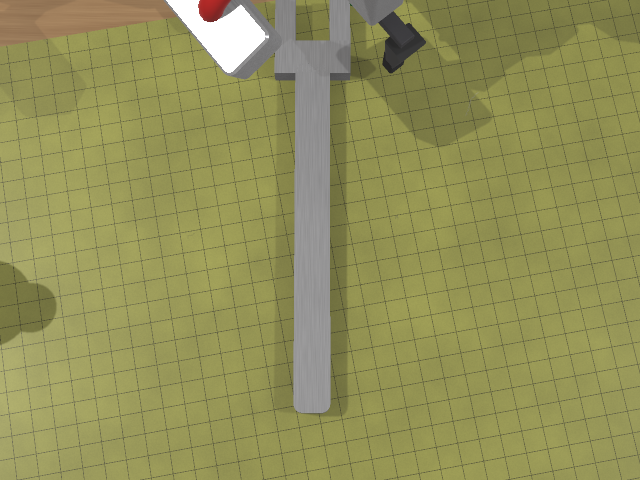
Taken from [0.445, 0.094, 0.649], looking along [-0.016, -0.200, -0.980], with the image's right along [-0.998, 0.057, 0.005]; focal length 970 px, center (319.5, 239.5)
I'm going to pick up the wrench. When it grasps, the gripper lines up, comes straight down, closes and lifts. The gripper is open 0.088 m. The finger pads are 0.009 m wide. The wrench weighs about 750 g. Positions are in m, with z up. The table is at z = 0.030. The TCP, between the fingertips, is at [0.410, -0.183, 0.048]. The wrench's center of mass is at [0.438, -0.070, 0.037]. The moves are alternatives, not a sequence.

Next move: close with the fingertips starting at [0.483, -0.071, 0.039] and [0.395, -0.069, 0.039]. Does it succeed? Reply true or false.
true

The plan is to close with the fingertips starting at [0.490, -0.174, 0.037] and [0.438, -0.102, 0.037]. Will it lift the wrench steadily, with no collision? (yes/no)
no
